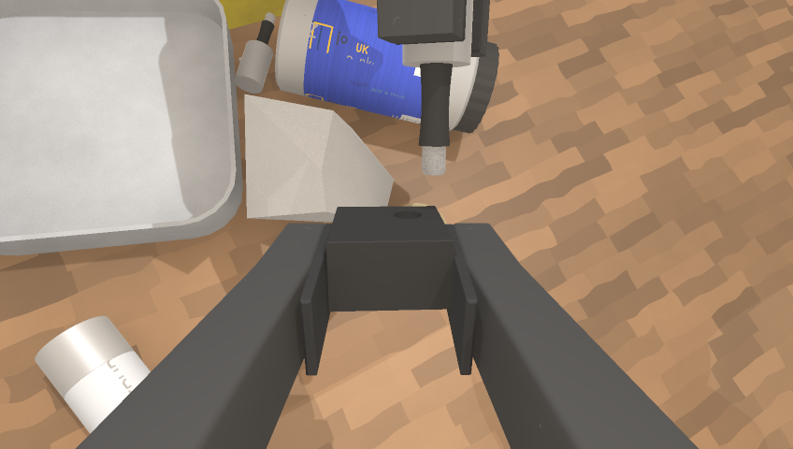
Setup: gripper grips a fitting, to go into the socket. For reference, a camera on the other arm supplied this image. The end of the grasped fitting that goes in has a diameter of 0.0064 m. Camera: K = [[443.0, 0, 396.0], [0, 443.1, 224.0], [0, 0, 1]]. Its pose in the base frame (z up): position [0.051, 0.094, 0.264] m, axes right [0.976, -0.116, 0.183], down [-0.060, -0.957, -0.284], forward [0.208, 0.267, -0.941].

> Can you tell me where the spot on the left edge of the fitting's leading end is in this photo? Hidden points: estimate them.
(423, 174)
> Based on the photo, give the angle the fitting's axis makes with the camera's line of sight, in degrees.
83 deg
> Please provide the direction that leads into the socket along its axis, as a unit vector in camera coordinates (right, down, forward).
[0.00, 0.96, 0.29]
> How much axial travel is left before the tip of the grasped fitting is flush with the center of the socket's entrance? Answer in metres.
0.0084 m
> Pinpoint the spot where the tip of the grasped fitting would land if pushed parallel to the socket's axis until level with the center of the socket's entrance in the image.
(432, 204)
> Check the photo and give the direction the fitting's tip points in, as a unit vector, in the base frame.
[-0.01, -0.86, -0.50]
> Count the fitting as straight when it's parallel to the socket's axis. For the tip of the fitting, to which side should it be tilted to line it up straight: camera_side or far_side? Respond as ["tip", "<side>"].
["tip", "far_side"]
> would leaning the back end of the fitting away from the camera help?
no
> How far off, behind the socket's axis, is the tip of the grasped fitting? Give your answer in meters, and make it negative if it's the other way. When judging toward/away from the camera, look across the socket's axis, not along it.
0.0116
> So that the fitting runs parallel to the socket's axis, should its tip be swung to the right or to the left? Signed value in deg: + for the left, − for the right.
0
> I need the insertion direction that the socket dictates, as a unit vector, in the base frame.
[0.00, -0.84, -0.54]
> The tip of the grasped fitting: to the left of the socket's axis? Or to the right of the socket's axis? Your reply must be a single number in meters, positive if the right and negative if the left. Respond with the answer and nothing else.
0.0065
